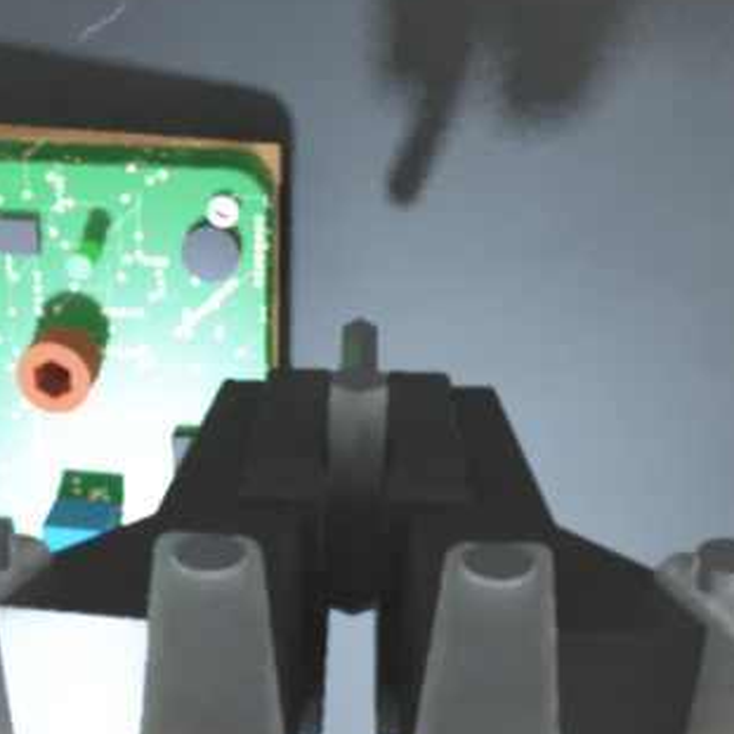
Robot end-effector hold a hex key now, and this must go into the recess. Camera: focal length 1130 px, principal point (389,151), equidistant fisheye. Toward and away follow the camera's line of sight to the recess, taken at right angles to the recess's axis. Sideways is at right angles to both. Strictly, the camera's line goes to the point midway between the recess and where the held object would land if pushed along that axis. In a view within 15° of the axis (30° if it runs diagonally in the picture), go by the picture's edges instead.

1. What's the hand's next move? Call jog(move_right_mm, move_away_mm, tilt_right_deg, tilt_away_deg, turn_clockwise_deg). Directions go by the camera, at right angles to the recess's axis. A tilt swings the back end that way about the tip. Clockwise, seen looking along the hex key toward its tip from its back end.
jog(-34.4, 21.8, 0, 0, 0)
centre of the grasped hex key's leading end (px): (359,334)
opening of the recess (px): (52,379)
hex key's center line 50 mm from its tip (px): (353,570)
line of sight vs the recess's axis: 29.8 degrees
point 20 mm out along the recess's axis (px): (8,452)
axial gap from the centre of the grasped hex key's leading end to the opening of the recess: 3 mm
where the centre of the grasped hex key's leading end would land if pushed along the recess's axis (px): (360,325)
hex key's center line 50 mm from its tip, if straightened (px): (353,570)
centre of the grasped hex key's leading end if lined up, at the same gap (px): (47,388)
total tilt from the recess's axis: 0.0 degrees
